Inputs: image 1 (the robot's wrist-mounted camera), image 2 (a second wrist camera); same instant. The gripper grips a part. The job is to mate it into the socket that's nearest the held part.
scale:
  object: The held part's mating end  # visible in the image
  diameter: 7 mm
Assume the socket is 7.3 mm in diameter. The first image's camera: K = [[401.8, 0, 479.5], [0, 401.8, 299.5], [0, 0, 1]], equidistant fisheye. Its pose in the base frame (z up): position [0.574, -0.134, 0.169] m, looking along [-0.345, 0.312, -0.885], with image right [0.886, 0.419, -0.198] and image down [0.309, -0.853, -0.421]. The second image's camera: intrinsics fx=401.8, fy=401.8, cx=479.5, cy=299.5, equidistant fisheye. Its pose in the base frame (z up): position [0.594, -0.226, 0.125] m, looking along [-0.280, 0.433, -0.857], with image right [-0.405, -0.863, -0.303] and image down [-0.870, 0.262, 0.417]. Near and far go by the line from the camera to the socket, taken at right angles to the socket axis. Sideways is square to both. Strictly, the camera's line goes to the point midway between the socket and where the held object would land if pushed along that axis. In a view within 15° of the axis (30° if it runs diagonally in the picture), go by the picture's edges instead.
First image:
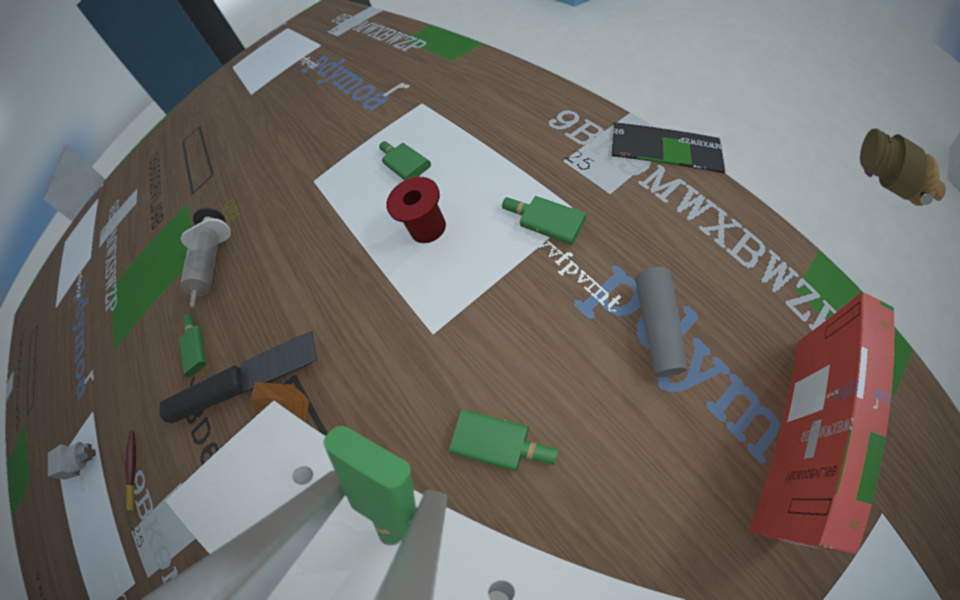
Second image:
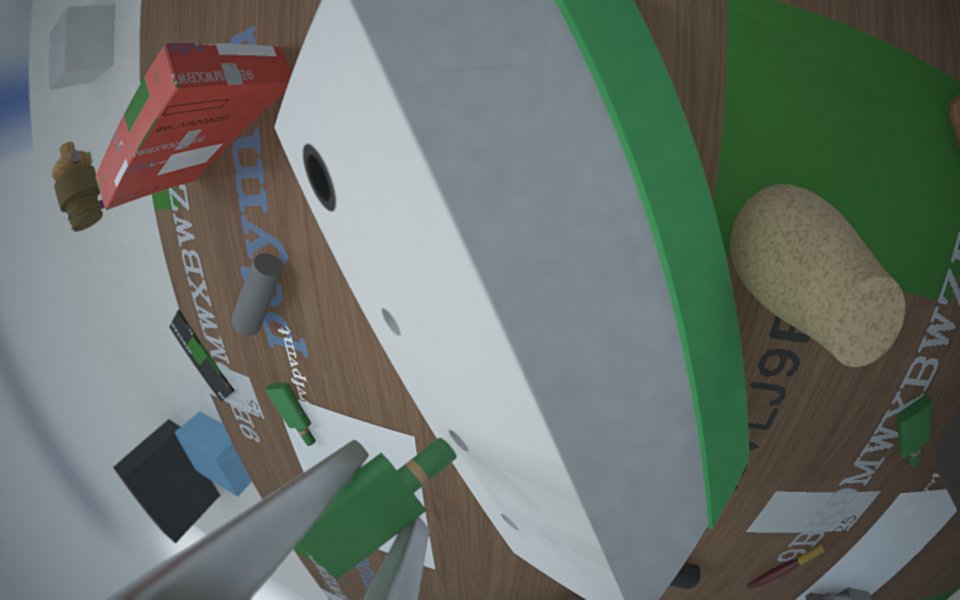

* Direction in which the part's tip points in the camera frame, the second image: [0.72, -0.49, 0.49]
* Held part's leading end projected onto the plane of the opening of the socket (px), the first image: (392, 537)
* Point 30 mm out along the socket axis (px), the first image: (374, 488)
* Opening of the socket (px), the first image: (390, 534)
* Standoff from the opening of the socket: 3.4 mm
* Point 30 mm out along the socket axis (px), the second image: (364, 514)
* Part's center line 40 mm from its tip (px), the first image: (366, 462)
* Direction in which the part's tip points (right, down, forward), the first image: [-0.06, 0.81, 0.58]
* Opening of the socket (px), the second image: (458, 441)

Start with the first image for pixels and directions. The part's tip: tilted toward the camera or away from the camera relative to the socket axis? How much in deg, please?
0 degrees
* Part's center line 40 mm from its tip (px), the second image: (319, 545)
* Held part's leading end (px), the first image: (390, 533)
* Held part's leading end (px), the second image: (448, 447)

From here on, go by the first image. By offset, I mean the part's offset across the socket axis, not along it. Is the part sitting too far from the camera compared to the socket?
No
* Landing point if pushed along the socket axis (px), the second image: (458, 439)

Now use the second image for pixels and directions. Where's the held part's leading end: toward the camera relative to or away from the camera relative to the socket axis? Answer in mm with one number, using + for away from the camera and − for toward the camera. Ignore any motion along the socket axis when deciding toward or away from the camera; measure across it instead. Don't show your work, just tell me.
-1.2

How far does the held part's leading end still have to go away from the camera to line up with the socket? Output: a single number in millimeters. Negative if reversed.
1.2
